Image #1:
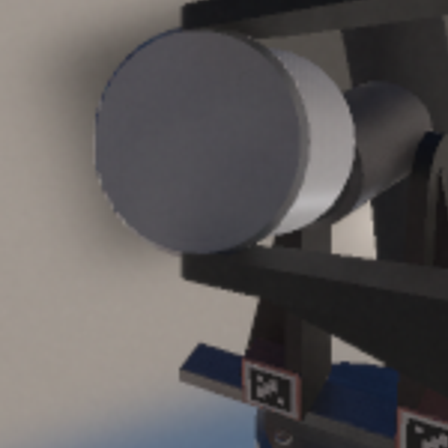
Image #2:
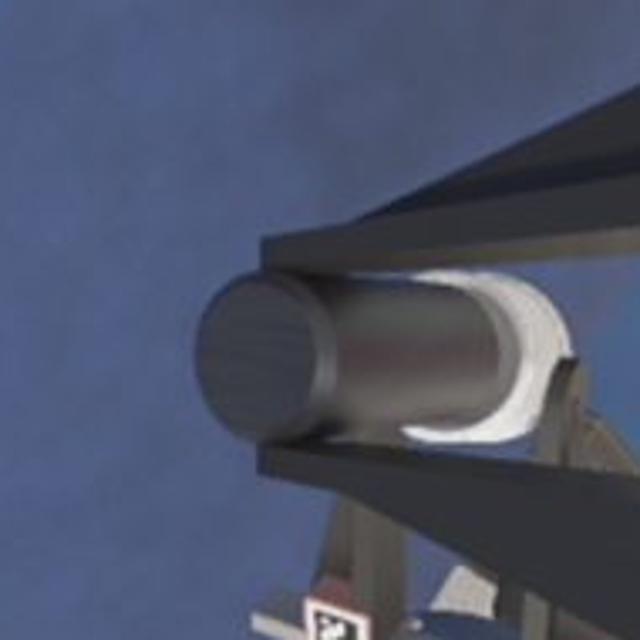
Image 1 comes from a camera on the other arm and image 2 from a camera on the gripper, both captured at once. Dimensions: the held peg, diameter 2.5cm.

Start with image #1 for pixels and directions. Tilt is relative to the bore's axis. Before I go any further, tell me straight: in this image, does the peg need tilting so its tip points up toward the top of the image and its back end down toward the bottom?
Yes
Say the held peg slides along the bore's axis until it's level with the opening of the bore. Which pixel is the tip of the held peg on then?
(251, 176)
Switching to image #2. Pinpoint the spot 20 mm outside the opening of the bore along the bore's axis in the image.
(409, 355)
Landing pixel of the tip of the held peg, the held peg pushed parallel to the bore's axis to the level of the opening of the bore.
(475, 353)
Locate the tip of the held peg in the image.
(435, 352)
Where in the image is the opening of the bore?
(441, 356)
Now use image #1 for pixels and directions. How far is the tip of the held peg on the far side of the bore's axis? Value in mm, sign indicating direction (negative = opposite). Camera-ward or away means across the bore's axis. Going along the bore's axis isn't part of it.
1.9
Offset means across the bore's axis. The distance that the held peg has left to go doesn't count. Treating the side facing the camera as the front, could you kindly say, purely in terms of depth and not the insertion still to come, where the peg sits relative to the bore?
Behind it
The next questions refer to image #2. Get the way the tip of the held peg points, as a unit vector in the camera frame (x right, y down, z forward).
[0.72, 0.00, 0.70]
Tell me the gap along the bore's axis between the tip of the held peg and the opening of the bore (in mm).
26.1 mm
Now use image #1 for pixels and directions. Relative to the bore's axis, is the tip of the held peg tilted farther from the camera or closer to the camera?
farther
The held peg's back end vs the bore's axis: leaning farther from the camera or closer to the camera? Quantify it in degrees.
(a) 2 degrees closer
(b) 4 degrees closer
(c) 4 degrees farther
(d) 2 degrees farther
b
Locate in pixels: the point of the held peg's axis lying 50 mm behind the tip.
(378, 132)
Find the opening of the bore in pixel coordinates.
(260, 142)
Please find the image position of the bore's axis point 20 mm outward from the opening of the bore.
(297, 142)
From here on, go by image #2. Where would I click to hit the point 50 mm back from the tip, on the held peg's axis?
(265, 357)
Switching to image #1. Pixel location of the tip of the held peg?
(299, 173)
